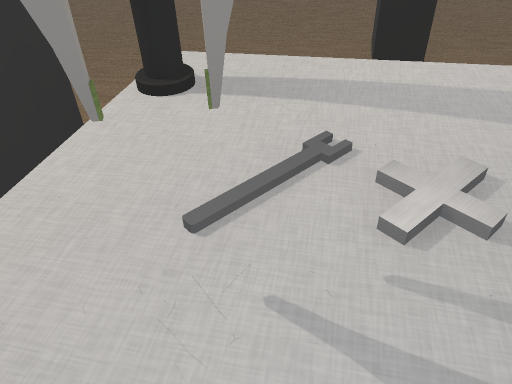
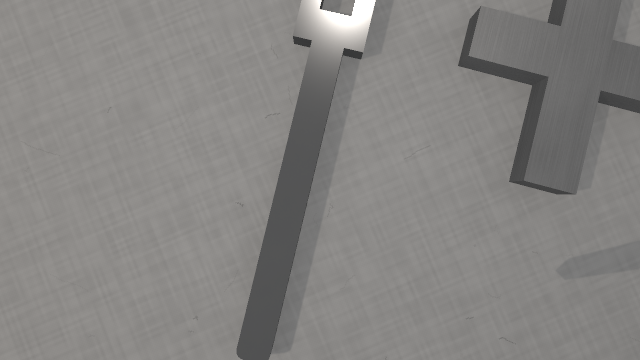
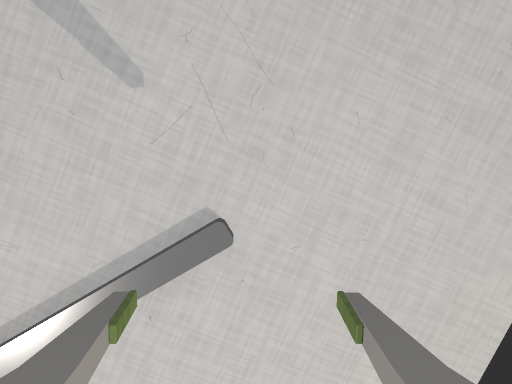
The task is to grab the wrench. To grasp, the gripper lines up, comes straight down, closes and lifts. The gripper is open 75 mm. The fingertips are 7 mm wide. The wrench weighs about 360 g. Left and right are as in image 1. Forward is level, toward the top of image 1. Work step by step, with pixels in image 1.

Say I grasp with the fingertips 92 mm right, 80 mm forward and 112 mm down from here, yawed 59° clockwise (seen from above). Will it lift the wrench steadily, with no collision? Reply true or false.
Open fingertips: (254, 159) and (304, 189)
Their height above the table: 6 mm
Way in: clear.
The fingers overlap it by 5 mm from their tips.
Width at the pads: 17 mm
Once gripped, the pads press on it head-on.
Weight: about 360 g
Center of mass: (279, 173), 2 mm horizontally from the middle of where it's gripped
The pads can hold that.
Answer: true
